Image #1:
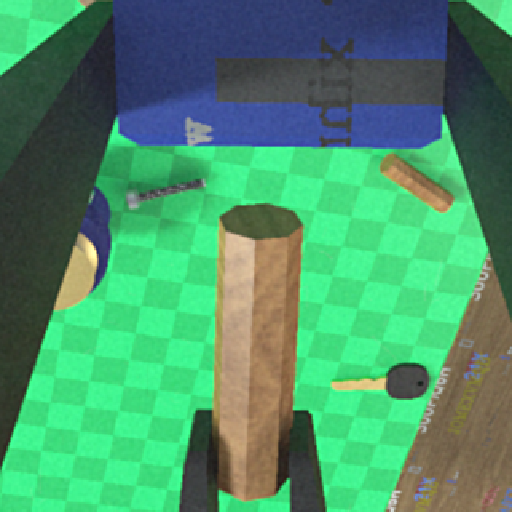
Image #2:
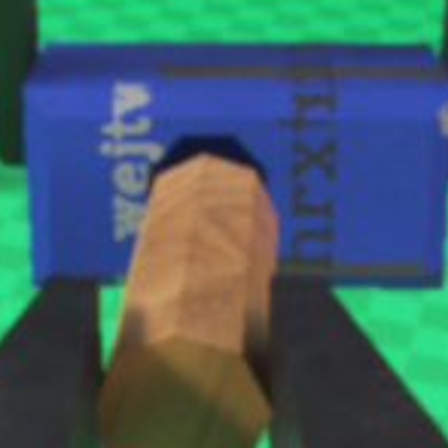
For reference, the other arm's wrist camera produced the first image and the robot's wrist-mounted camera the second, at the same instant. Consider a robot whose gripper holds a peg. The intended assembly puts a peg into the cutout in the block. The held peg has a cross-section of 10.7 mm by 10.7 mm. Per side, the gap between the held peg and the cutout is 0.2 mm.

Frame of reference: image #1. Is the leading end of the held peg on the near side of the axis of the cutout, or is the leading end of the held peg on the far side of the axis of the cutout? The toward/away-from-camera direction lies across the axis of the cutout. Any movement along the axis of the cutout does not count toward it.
near side

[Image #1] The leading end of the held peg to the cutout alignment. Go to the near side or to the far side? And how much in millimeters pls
far side, 1.6 mm
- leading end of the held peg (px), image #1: [260, 220]
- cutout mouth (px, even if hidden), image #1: [259, 128]
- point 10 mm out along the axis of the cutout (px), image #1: [259, 198]
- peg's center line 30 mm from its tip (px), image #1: [252, 413]
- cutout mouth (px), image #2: [207, 195]
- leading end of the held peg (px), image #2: [209, 219]
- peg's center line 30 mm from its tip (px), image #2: [189, 357]
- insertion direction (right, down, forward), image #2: [0.02, -0.39, 0.92]
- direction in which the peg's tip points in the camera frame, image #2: [0.06, -0.40, 0.91]
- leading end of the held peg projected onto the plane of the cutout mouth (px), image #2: [209, 178]
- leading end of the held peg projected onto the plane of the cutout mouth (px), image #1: [260, 131]
